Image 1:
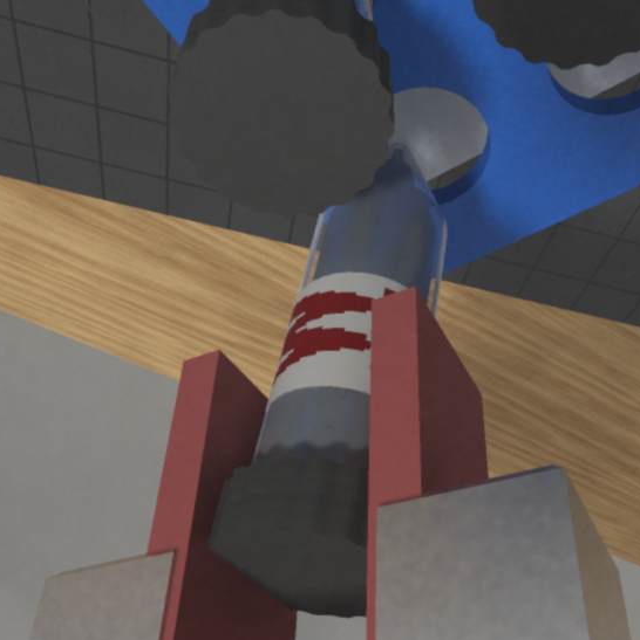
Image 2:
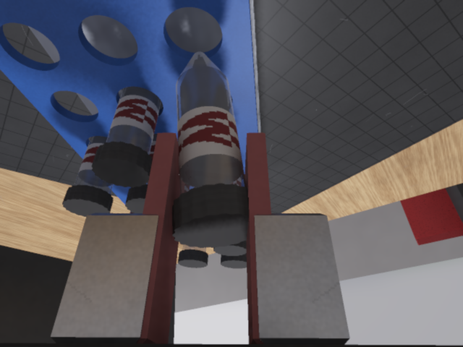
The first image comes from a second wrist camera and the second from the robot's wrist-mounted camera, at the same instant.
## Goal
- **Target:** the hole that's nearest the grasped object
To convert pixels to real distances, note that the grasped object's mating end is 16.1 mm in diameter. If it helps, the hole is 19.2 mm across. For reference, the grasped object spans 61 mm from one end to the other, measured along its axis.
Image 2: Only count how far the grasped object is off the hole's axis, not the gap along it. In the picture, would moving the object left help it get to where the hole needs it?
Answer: Yes
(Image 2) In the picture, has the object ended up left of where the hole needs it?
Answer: No
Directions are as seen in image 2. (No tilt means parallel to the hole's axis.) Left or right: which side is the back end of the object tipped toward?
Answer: Right
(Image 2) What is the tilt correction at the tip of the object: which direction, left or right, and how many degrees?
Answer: Right, 9°
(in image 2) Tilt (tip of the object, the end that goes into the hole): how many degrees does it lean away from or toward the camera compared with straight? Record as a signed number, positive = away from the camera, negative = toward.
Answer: 2°
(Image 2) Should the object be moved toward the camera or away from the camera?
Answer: toward the camera
